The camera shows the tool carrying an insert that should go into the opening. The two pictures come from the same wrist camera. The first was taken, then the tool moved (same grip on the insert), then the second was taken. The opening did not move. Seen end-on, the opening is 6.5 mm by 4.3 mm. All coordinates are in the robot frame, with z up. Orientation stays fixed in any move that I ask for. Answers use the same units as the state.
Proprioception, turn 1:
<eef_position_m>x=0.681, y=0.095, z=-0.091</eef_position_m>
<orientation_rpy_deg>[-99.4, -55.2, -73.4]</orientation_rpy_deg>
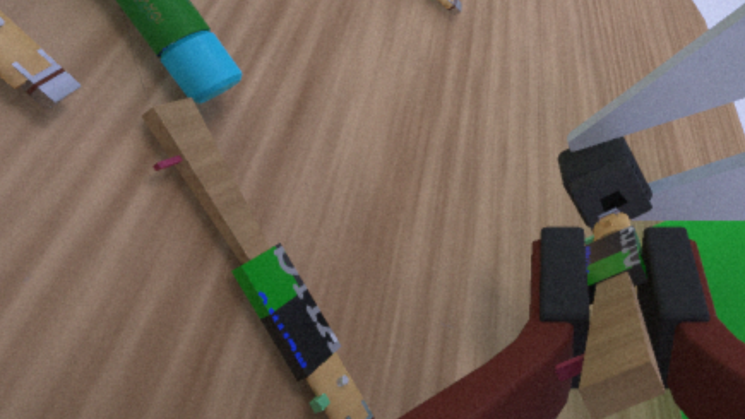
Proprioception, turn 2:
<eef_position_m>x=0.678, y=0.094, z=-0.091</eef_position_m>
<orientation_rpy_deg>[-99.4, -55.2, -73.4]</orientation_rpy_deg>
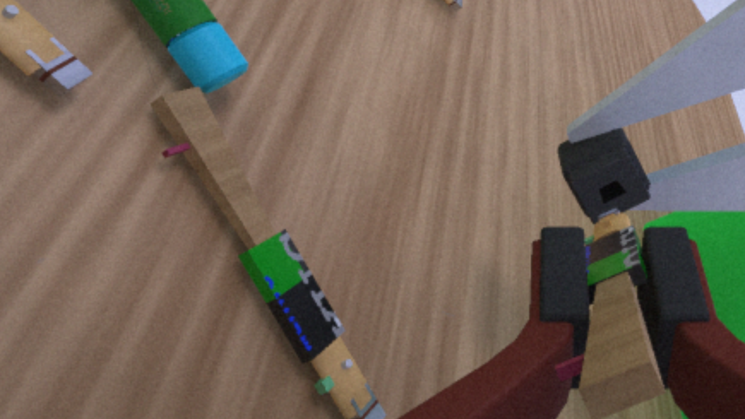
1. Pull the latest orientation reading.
[-99.4, -55.2, -73.4]
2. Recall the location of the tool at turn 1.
x=0.681, y=0.095, z=-0.091
